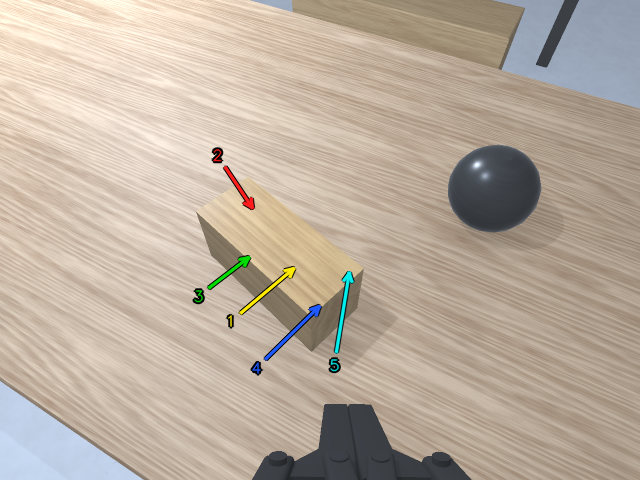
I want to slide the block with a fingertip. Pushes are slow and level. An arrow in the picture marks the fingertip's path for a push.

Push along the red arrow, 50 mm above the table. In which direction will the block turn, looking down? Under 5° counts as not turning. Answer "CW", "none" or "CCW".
none
